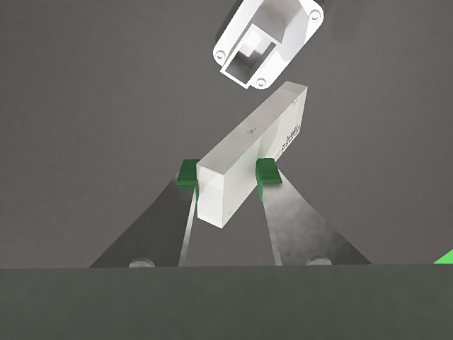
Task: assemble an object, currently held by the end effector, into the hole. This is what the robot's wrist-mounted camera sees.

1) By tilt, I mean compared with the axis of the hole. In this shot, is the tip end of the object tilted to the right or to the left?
It's tilted to the right.

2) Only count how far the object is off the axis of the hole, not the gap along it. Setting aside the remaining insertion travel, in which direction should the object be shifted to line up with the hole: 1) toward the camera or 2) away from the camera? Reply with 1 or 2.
1

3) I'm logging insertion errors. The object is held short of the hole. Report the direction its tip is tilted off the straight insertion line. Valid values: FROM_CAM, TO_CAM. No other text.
FROM_CAM

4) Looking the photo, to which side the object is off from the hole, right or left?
Right

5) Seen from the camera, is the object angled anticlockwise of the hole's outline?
Yes
